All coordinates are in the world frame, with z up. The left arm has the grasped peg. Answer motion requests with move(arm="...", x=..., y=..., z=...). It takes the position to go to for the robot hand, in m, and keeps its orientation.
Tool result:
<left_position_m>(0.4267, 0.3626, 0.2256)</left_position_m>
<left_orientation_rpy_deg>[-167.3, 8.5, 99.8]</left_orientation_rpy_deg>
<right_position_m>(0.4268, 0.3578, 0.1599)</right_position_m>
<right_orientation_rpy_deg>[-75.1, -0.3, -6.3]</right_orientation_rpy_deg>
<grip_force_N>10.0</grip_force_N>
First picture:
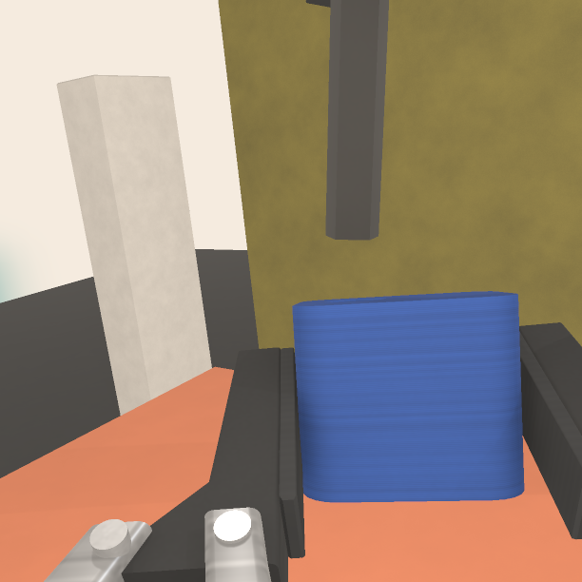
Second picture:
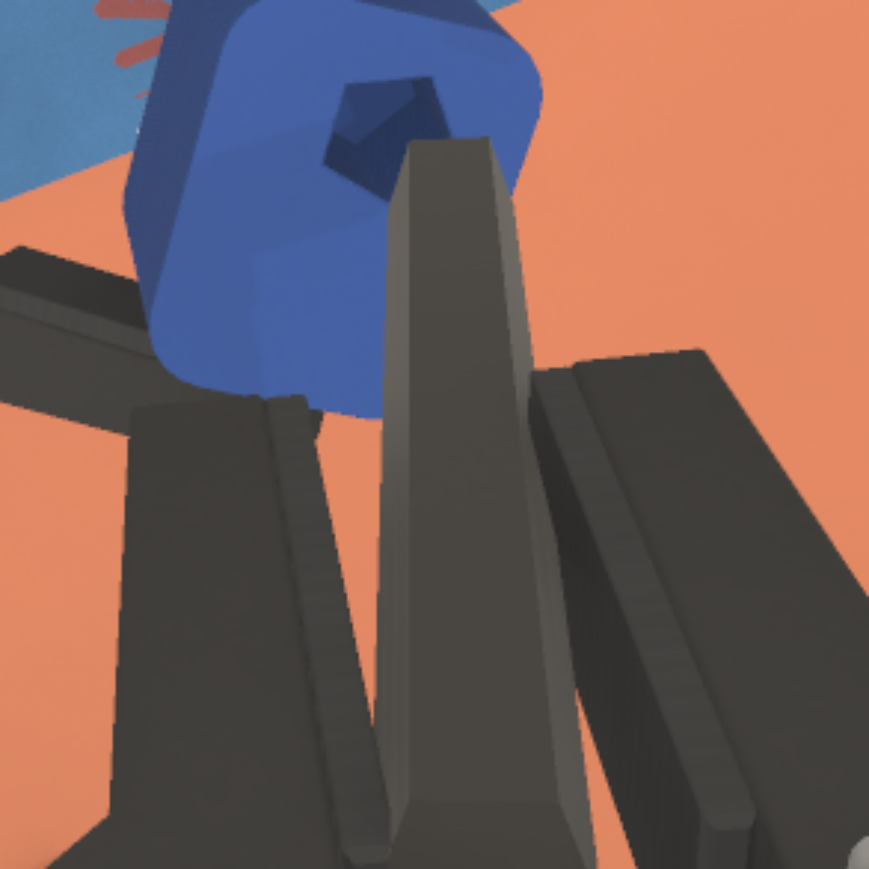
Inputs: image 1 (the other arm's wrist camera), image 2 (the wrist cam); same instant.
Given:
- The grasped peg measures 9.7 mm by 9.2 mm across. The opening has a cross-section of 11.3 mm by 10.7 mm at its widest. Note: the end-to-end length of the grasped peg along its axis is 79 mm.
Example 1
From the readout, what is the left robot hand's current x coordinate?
0.4267 m
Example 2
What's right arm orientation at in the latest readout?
[-75.1, -0.3, -6.3]
